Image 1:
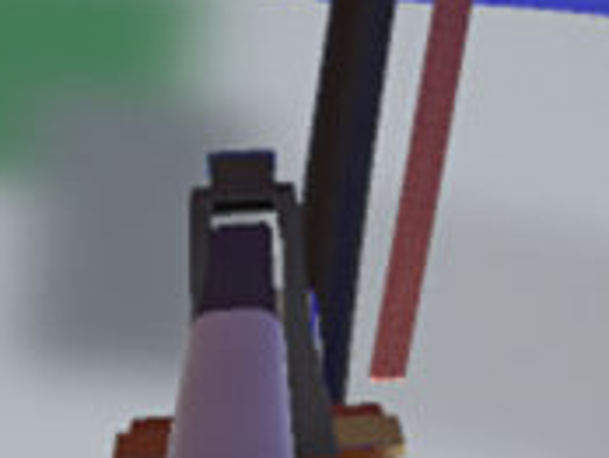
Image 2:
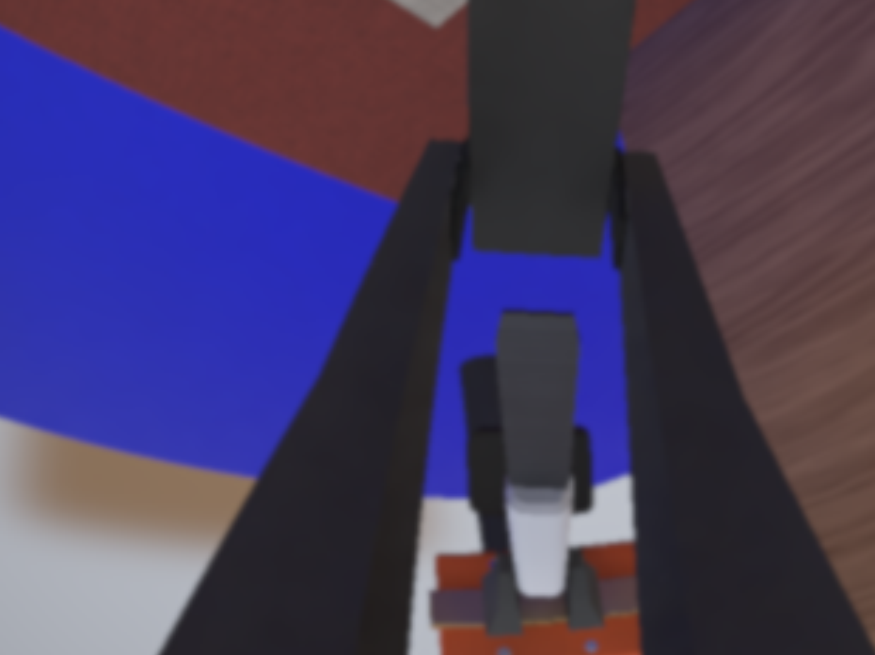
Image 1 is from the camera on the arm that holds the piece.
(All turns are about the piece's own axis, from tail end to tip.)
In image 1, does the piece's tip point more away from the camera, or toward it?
Away

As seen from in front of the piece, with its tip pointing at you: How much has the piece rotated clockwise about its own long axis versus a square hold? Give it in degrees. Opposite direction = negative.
7

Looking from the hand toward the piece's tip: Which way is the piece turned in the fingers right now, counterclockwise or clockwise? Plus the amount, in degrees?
Counterclockwise, 7 degrees
